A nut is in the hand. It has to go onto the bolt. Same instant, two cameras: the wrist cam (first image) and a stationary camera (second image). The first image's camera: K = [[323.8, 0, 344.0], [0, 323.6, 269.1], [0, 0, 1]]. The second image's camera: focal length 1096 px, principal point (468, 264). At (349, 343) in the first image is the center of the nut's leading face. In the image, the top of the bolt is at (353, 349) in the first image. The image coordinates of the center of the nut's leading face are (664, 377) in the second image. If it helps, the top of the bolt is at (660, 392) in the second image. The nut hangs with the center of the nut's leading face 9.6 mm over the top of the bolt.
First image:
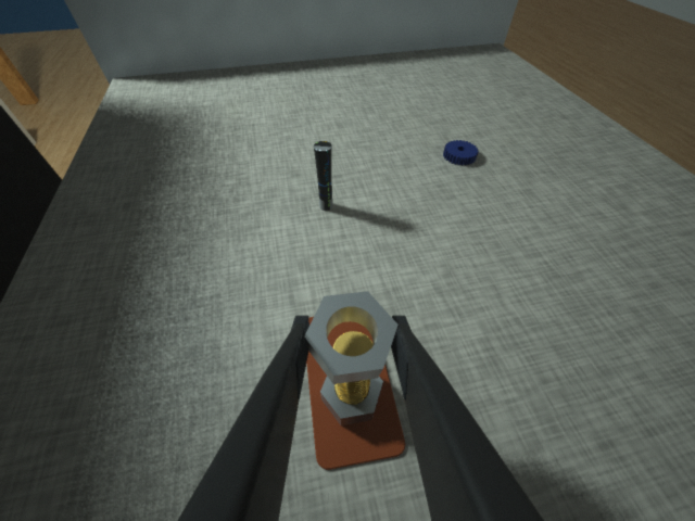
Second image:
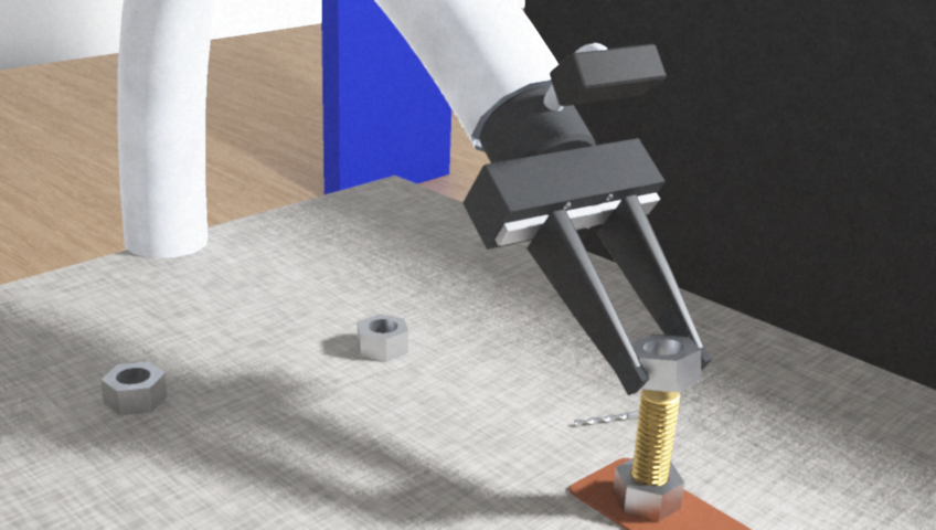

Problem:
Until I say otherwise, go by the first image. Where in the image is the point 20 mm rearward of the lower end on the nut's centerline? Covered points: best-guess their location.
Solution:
(351, 330)
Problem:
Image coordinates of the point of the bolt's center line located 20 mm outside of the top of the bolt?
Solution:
(354, 333)
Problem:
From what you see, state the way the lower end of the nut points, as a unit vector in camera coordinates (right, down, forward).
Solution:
[-0.03, 0.50, 0.87]
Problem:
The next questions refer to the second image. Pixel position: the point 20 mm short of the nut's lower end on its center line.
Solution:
(663, 347)
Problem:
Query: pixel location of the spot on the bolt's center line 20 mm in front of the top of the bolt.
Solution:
(664, 364)
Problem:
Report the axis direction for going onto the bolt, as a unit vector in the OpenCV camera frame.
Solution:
[-0.04, 0.91, 0.41]
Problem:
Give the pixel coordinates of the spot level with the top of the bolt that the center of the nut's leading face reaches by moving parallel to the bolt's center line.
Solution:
(662, 391)
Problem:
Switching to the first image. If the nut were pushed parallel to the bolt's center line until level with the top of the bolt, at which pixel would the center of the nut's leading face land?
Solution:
(349, 351)
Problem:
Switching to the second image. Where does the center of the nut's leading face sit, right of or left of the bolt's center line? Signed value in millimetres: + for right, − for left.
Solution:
1.1
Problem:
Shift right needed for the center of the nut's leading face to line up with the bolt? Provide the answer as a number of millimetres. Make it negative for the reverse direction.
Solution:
-1.1
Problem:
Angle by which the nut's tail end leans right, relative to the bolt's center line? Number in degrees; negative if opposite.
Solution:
-7.1
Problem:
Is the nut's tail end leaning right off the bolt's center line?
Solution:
No
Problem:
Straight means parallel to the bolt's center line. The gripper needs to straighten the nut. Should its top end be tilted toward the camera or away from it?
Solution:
toward
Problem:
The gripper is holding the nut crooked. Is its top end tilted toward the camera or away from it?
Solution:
away
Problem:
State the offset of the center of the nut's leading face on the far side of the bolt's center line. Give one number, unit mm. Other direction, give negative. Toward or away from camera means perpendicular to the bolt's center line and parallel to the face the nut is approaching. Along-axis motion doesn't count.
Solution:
2.1
